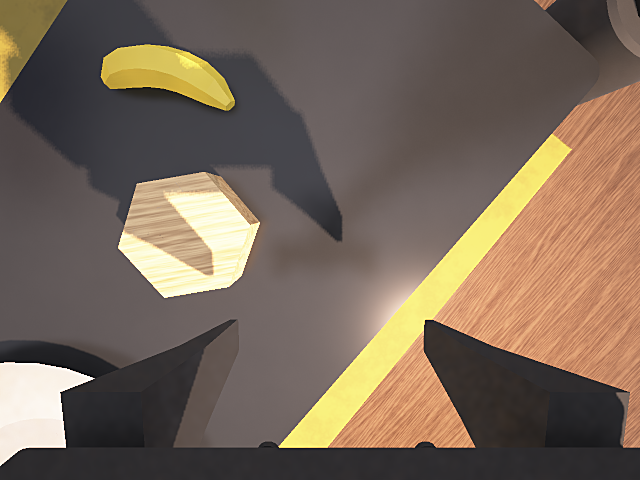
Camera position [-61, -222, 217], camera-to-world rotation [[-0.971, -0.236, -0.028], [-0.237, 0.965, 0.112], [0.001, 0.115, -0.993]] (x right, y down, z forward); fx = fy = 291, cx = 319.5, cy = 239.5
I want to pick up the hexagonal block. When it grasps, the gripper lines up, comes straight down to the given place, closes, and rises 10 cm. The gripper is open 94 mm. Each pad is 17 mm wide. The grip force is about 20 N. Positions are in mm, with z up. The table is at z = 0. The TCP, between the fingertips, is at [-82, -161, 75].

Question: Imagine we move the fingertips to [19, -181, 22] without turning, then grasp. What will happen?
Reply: It's held firmly, and lifts cleanly.

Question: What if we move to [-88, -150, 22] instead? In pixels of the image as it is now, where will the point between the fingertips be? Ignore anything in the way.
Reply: [332, 316]

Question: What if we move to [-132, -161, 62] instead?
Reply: [417, 344]

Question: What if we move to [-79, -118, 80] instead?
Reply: [305, 415]

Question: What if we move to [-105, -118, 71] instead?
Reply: [352, 413]

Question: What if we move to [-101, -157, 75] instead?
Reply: [365, 349]

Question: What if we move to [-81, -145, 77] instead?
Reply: [322, 363]

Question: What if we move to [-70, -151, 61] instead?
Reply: [304, 335]

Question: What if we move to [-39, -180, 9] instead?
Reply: [276, 256]
